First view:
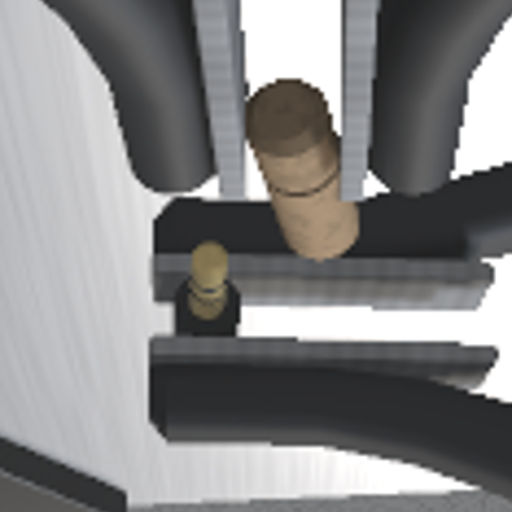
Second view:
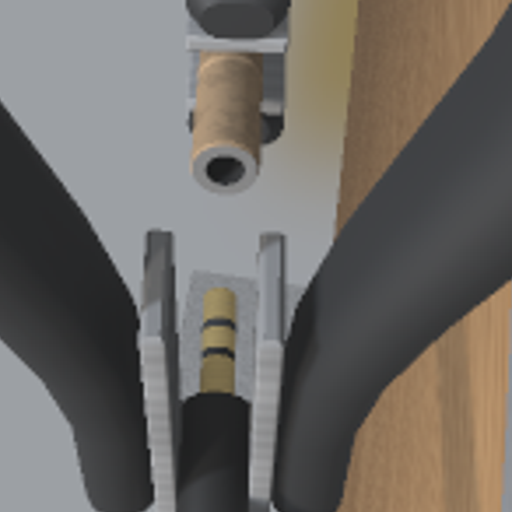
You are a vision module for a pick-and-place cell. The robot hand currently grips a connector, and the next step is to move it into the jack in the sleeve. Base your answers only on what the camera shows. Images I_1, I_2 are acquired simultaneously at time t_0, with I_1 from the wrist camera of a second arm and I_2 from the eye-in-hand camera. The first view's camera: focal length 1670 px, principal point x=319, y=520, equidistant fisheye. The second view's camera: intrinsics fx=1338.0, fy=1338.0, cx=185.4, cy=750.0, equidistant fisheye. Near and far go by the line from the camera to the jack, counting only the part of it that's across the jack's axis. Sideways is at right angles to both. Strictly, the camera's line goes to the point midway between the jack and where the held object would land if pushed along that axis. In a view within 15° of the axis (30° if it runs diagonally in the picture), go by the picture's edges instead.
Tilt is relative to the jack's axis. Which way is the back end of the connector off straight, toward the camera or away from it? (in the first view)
Away from the camera, by 5°.
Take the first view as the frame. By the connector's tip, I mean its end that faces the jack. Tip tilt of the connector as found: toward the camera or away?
As found, the tip is tilted 5° toward the camera.
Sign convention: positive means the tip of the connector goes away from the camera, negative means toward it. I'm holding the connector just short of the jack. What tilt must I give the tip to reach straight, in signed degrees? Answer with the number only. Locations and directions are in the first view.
5
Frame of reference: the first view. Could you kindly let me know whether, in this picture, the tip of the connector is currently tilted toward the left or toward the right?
The tip is tilted toward the right.
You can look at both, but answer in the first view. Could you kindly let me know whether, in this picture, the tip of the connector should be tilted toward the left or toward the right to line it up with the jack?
The tip should be tilted toward the left.
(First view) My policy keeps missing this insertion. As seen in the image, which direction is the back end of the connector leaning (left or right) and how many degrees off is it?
Left, 11 degrees
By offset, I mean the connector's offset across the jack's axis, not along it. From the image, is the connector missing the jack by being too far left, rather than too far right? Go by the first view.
Yes
